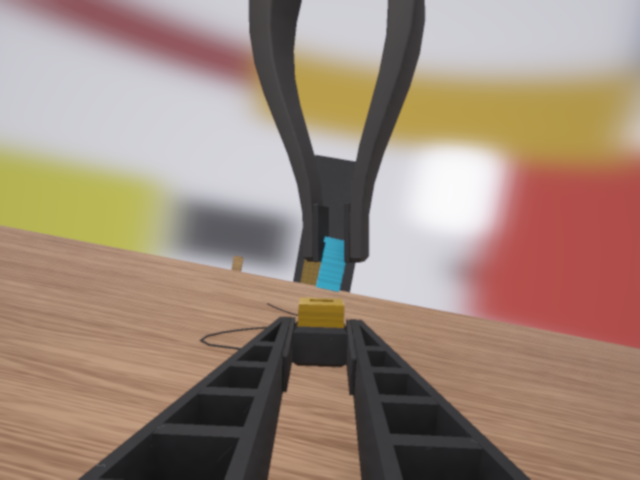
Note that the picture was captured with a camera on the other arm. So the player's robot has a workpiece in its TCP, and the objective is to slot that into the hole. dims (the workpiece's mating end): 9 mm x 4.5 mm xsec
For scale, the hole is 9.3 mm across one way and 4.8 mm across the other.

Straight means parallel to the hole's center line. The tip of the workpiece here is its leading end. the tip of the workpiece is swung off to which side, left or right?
left

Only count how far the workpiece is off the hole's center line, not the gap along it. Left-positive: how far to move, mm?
2 mm
